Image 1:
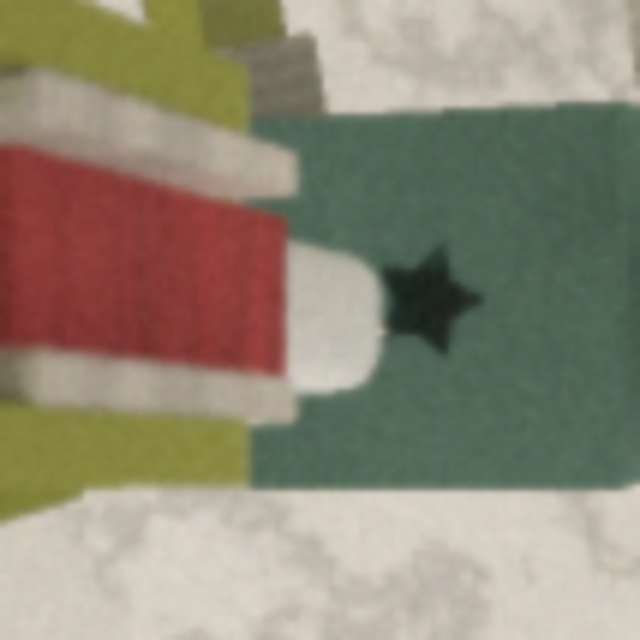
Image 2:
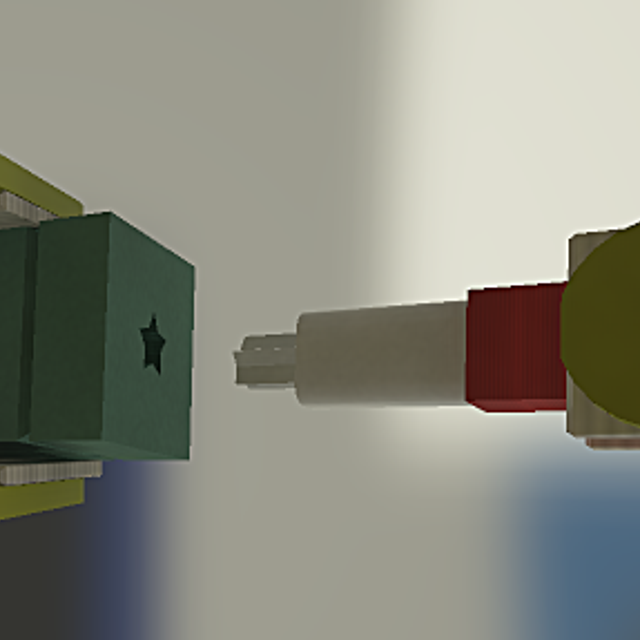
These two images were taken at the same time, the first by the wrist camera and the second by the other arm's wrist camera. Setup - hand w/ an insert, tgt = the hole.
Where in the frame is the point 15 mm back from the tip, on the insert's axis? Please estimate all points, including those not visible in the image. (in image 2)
(415, 356)
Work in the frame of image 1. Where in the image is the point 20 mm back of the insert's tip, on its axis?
(190, 304)
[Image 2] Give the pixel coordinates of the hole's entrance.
(152, 345)
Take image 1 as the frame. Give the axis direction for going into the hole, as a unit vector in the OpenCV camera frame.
[0.40, -0.08, 0.91]
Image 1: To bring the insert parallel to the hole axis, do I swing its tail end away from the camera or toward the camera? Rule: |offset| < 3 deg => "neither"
neither
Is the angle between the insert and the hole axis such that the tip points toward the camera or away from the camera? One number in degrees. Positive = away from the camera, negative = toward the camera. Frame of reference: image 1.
-0.7
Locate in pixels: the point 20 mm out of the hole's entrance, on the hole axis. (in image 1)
(303, 308)
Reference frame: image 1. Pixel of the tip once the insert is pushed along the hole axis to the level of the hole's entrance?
(388, 326)
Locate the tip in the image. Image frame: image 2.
(243, 364)
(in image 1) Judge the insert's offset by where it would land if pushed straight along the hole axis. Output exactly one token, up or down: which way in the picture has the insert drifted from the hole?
down
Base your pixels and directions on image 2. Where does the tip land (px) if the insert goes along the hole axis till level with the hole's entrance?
(157, 368)
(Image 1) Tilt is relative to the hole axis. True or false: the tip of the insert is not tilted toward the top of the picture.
True
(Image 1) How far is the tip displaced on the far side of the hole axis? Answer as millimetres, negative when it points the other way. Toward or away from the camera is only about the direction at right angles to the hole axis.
2.1
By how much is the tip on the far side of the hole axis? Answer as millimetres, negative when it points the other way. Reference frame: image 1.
2.1
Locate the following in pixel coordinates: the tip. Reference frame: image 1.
(340, 330)
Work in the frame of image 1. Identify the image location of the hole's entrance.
(425, 300)
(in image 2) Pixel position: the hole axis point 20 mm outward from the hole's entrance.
(374, 331)
